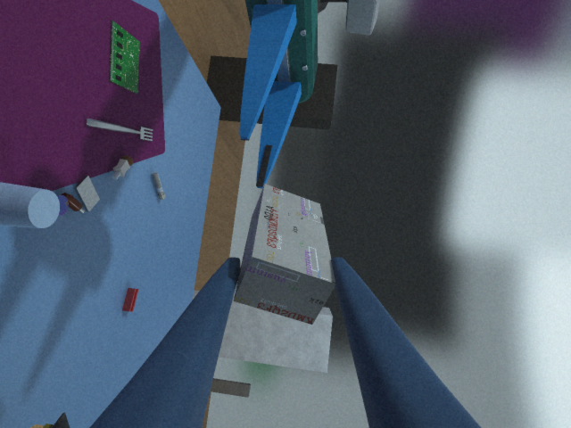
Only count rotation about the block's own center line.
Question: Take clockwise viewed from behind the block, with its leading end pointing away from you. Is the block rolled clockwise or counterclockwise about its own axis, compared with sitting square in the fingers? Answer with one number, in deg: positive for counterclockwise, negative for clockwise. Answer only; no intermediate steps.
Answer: -21
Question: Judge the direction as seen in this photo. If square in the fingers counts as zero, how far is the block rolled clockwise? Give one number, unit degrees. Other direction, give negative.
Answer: 21
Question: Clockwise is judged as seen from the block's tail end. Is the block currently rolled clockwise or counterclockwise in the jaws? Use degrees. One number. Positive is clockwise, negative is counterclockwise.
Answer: 21
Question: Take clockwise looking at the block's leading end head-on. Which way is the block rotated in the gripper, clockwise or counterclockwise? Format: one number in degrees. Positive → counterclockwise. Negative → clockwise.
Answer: 21
